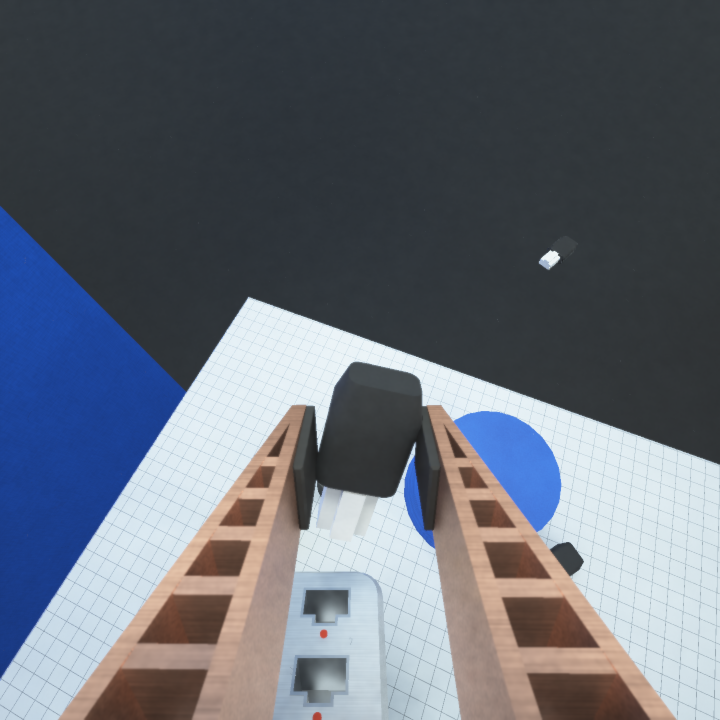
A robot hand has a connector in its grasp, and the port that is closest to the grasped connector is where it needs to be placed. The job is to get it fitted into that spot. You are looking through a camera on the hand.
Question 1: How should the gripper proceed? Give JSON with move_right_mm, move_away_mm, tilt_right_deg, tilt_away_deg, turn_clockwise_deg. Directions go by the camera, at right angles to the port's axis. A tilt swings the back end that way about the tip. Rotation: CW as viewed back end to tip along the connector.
{"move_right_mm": -4.9, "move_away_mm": 1.1, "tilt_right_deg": -14, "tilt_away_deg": 2, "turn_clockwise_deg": -1}

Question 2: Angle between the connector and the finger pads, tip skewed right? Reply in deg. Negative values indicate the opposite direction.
-14.0

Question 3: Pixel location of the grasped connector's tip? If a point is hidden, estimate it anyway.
(341, 521)

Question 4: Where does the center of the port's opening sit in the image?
(326, 602)

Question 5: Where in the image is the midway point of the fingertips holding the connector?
(366, 434)

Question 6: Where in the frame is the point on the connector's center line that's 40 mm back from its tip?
(384, 380)

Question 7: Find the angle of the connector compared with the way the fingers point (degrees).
90.2°

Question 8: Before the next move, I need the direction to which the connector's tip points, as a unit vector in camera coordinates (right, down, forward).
[-0.23, 0.86, 0.45]

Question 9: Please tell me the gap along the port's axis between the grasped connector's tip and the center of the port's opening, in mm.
31.8 mm

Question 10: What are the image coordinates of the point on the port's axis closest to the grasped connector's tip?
(320, 519)

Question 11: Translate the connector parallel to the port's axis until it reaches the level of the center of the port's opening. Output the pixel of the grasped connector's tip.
(344, 603)

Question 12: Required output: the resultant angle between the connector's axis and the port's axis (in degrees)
14.0°
